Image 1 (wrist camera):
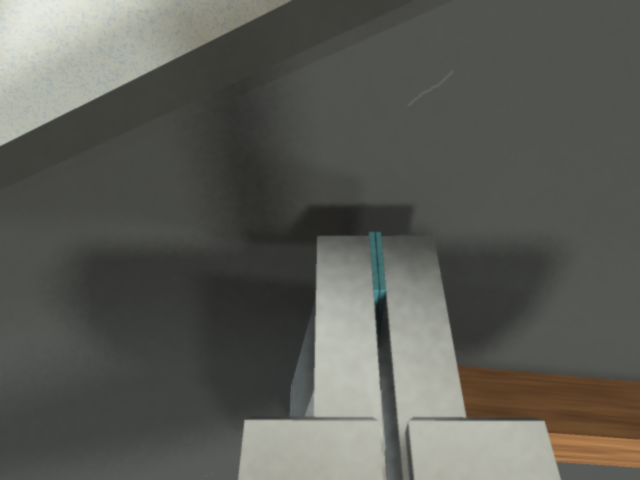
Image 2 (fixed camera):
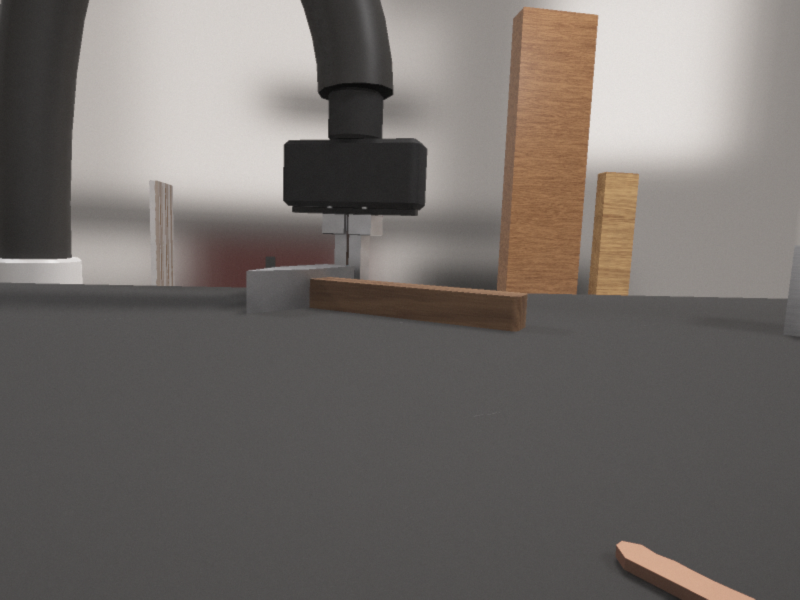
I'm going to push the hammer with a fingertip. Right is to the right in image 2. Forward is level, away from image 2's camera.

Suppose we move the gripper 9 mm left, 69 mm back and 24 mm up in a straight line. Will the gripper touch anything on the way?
Yes.
